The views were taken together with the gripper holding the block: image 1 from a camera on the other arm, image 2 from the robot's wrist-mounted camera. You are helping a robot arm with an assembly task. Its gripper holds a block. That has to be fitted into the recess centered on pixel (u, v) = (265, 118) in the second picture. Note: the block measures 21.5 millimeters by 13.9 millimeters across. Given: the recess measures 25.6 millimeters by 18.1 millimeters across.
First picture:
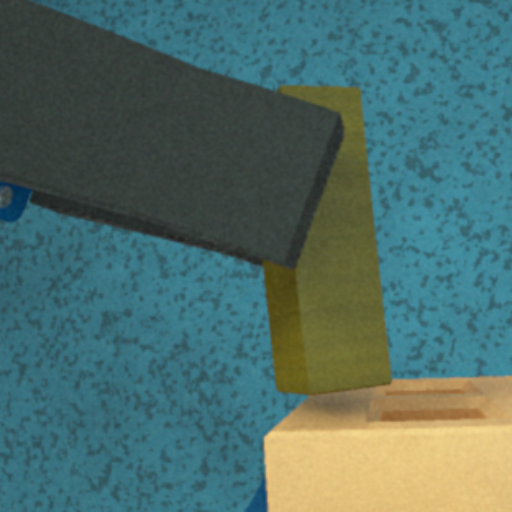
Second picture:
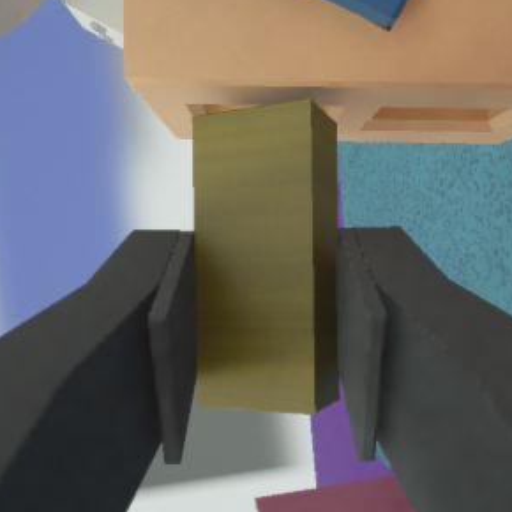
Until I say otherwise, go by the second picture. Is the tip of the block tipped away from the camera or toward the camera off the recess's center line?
Away
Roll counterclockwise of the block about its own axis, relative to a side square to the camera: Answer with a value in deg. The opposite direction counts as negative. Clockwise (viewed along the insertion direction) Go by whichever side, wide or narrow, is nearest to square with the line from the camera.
24
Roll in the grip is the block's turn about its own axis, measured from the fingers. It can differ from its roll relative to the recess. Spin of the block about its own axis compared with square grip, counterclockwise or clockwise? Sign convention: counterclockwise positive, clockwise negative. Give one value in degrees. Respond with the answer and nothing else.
24
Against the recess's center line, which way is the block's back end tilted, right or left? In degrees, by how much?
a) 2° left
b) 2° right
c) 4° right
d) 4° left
b
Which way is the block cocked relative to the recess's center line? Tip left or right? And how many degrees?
Left, 2°
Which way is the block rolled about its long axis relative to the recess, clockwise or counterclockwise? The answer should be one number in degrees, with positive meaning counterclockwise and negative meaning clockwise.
24
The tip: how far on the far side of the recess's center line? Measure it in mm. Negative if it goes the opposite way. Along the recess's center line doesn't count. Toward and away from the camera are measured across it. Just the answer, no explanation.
-17.5
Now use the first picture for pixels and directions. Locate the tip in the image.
(330, 388)
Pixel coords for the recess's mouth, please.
(433, 407)
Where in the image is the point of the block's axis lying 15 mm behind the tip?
(320, 301)
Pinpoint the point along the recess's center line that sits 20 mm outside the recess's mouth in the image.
(431, 290)
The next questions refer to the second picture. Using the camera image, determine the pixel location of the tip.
(265, 118)
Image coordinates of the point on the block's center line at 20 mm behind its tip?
(267, 233)
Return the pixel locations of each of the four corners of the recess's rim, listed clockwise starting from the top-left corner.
(197, 106), (333, 108), (324, 127), (207, 126)
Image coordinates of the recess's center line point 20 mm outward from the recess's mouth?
(264, 217)
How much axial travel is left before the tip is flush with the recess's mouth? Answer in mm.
3.7 mm
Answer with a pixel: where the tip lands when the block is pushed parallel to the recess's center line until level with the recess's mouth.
(266, 96)
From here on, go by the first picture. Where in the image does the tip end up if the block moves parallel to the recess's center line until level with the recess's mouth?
(331, 410)
